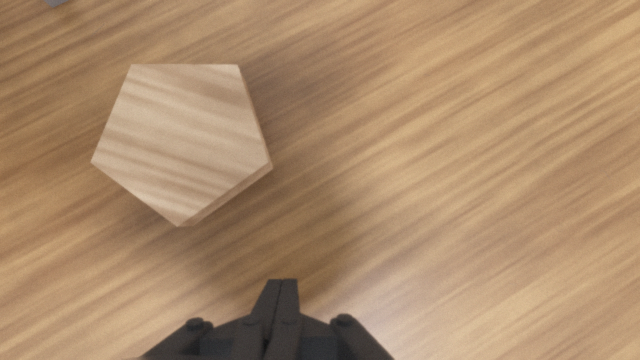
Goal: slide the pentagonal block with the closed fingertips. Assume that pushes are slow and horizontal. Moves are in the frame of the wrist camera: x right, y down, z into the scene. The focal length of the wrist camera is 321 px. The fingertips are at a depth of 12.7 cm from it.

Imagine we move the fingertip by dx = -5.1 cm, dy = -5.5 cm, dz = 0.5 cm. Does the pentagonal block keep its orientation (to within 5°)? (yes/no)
no

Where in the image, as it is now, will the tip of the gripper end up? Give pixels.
(161, 160)

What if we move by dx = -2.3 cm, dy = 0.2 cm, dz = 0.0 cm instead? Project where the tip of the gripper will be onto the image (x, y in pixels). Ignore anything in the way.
(224, 304)

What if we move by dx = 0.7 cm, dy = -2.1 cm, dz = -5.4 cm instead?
(285, 295)

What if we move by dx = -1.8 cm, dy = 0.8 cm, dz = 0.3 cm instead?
(239, 315)

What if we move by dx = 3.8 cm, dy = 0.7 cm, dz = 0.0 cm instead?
(378, 316)
